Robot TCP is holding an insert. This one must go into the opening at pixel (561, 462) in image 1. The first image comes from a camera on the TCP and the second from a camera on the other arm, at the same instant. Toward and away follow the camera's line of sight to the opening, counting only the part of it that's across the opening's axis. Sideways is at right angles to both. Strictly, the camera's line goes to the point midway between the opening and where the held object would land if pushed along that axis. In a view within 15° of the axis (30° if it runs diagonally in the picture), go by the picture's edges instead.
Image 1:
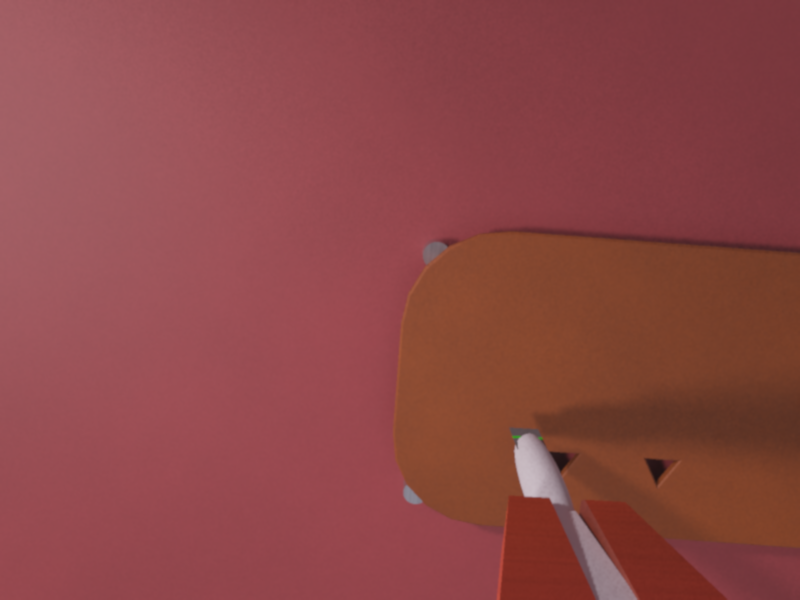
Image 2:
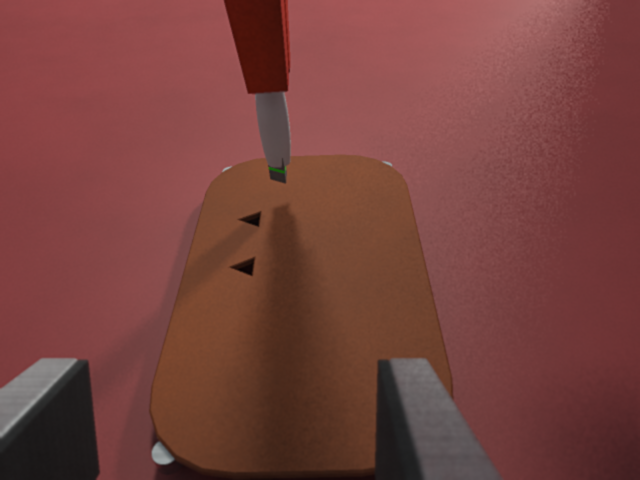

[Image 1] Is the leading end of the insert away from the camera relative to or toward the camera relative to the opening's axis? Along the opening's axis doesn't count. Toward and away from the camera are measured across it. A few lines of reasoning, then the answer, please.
Image 1: tip at (522, 435), opening at (561, 462)
Image 2: tip at (281, 178), opening at (252, 219)
Let g be the gap along the axis, d the offset away from image 1's camera, and s the offset to the right in image 1
s ≈ -4.9 mm
In image 1 it looks -6.9 mm out along the axis: 0.49 g + 0.87 d + 0.03 s = -6.9
In image 2 it looks 9.9 mm out along the axis: 0.81 g - 0.18 d - 0.56 s = 9.9
Solving: g = 6.3 mm, d = -11.3 mm
So: Toward

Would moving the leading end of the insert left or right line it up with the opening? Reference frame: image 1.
Right

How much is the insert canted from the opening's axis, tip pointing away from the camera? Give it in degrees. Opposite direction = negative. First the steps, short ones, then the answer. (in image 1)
Tip at (522, 435)
10 mm back along its center line: (533, 462)
If it were straight, that would be at (532, 461)
The difference has a component of 2.2 px away from the camera
At about 5.45 px/mm, that's 2.2 / 5.45 = 0.4 mm
Its back end leans asin(0.4 / 10) = 2° that way, so its tip points toward the camera
So: -2
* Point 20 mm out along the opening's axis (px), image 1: (588, 518)
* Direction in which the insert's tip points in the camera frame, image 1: [-0.02, -0.27, 0.96]
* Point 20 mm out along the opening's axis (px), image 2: (243, 154)
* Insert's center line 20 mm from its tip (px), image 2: (272, 113)
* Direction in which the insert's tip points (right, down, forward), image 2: [0.07, 0.75, 0.65]
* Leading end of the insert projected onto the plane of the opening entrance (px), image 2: (283, 197)
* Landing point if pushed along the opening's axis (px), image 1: (516, 421)

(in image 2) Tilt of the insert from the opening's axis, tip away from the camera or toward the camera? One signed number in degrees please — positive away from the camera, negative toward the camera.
1

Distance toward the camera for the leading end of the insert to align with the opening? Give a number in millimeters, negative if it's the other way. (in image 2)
8.5

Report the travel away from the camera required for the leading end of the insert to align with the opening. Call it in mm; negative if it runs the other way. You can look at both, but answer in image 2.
-8.5
